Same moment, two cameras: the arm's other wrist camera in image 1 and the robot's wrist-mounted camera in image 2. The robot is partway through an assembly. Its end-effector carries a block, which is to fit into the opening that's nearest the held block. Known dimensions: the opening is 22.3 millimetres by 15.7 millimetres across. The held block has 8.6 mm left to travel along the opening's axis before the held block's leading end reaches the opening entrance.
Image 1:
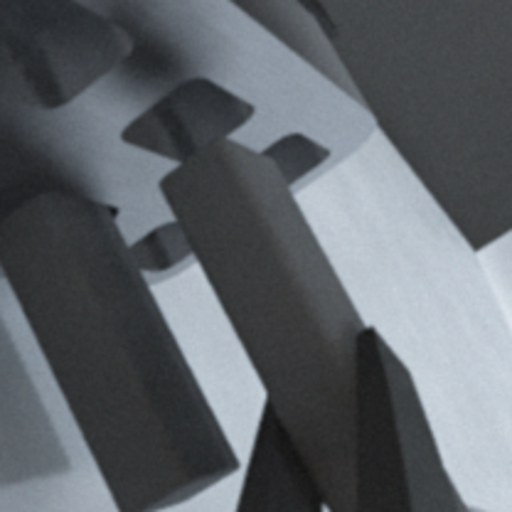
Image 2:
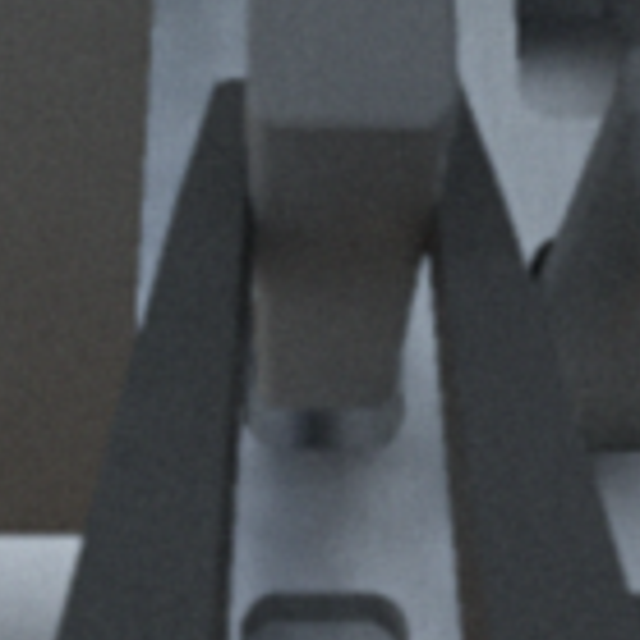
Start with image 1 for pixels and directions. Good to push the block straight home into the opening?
Yes. It's lined up and straight, so push it straight in.

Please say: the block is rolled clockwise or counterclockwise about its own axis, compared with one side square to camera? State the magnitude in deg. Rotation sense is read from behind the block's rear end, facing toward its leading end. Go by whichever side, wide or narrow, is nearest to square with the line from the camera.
18° counterclockwise
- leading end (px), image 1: (217, 170)
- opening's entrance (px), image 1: (191, 123)
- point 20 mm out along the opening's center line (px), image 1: (252, 234)
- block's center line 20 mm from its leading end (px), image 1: (279, 284)
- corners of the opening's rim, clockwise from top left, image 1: (111, 137), (196, 71), (262, 110), (187, 165)
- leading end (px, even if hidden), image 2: (326, 311)
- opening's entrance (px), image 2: (324, 339)
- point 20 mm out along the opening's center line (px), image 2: (327, 273)
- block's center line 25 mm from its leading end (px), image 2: (333, 219)
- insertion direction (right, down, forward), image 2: [-0.01, 0.47, 0.88]
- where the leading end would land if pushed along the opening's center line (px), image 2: (324, 337)
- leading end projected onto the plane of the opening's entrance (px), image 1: (191, 123)
